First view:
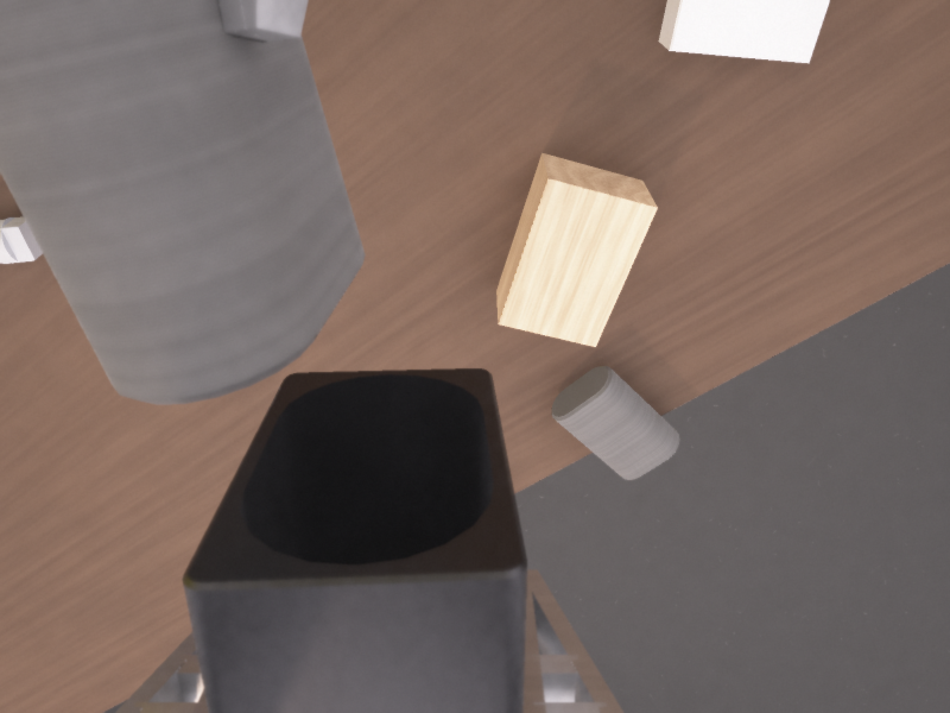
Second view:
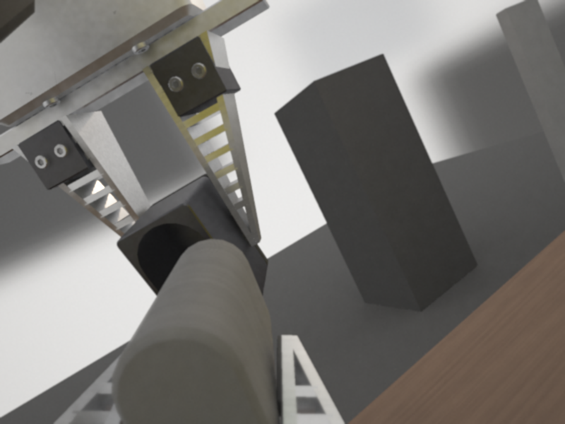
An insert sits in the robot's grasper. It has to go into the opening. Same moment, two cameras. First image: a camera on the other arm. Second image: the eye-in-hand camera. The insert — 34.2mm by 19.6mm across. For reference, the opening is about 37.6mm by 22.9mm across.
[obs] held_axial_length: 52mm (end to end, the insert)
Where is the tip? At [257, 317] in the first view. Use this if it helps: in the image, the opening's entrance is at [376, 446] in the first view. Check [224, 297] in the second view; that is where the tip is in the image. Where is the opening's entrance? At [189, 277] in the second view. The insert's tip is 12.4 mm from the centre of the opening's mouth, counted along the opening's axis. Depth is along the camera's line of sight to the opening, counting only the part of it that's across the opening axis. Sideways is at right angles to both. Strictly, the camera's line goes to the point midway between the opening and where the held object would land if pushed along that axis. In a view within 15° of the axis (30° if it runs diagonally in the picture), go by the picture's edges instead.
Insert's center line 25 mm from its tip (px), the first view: [156, 56]
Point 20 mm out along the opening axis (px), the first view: [363, 254]
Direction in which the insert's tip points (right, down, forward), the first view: [0.20, 0.86, 0.47]
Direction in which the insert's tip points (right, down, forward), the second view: [-0.07, -0.18, 0.98]
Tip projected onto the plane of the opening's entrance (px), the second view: [231, 274]
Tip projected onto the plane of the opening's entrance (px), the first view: [270, 426]
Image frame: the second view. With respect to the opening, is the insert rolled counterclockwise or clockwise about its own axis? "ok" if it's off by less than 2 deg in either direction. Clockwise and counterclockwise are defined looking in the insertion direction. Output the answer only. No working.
Clockwise
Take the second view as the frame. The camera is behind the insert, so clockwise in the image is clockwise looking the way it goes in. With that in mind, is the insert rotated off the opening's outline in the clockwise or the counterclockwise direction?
It's rotated off in the clockwise direction.
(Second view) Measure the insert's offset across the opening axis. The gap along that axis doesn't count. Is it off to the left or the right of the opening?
right
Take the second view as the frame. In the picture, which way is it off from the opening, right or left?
right
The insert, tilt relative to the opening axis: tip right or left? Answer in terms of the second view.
Left
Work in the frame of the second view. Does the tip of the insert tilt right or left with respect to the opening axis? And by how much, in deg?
Left, 2 deg
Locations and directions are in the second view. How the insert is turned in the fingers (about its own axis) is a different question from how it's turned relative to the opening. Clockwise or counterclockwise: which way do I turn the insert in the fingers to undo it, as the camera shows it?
clockwise
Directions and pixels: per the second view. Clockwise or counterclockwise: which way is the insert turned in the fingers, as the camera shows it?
counterclockwise
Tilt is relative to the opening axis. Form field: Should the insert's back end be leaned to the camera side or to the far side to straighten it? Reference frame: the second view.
The back end should be leaned 13° to the far side.
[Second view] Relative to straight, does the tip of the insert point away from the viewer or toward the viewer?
away
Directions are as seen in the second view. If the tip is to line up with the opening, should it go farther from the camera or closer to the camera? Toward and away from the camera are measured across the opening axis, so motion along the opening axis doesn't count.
Farther
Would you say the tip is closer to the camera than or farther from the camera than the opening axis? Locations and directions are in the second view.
Closer
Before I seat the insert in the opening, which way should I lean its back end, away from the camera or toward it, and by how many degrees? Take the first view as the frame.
Away from the camera, by 4 degrees.
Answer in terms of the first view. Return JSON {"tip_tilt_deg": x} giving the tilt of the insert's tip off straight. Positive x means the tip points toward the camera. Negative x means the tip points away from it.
{"tip_tilt_deg": -4}
